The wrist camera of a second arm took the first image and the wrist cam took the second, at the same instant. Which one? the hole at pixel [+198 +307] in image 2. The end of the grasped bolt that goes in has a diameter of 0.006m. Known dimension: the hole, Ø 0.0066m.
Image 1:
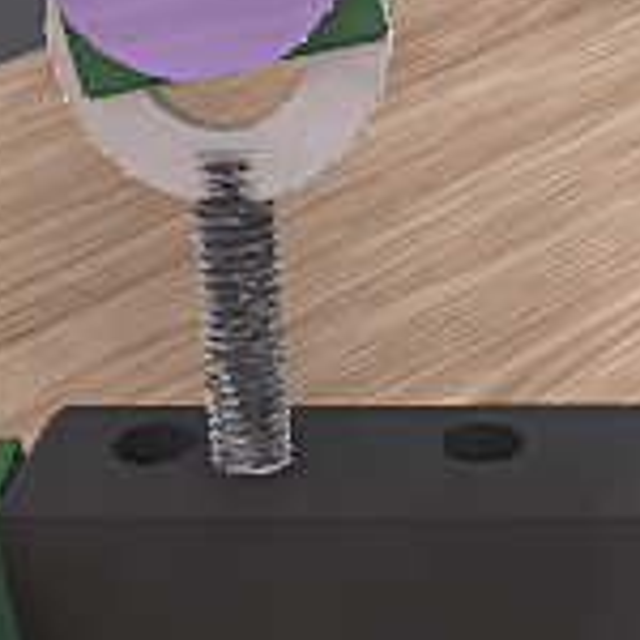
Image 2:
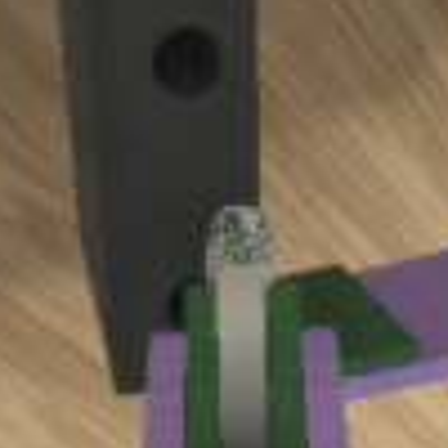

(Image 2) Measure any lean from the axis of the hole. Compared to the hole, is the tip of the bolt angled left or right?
Right.
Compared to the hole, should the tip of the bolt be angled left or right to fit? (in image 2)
Left.
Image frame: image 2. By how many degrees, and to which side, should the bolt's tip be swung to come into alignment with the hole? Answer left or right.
10.0 degrees, left
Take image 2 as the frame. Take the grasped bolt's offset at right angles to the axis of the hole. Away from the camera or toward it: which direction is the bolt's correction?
Away from the camera.
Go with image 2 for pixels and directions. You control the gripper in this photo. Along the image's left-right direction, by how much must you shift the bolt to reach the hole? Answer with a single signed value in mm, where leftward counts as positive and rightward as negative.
+6.5 mm
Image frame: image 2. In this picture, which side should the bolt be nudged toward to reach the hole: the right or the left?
It should be nudged toward the left.
